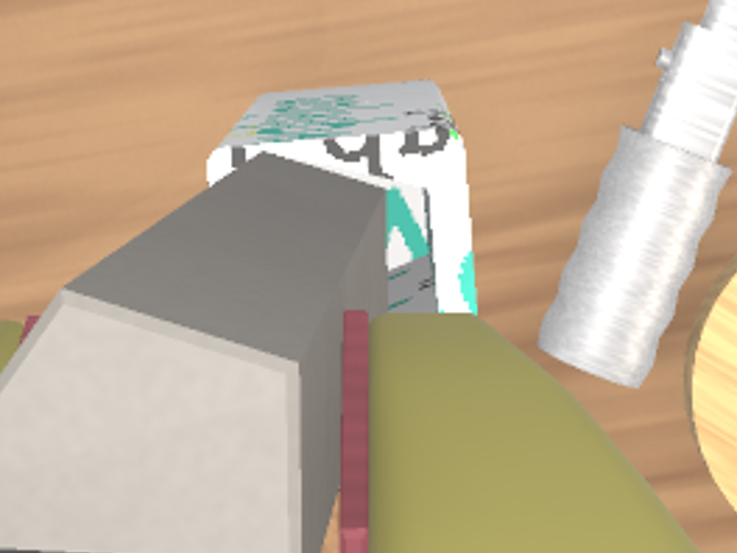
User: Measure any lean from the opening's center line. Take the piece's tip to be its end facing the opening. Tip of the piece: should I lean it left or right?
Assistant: Left.
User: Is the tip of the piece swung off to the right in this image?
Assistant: Yes.
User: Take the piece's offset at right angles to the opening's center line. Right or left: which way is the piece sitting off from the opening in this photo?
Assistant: left
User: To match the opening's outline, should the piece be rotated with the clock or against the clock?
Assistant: against
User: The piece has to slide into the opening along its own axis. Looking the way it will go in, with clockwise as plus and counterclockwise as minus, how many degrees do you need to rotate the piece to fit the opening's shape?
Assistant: -4°
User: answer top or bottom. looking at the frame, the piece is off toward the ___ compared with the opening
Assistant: top
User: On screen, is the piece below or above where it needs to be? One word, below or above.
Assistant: above
